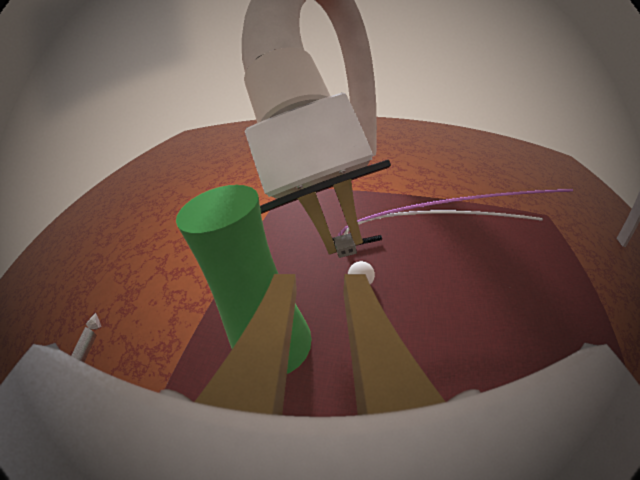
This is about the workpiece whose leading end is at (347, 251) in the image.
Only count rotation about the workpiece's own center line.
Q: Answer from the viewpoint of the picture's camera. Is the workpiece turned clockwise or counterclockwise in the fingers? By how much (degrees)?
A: Clockwise, 6°
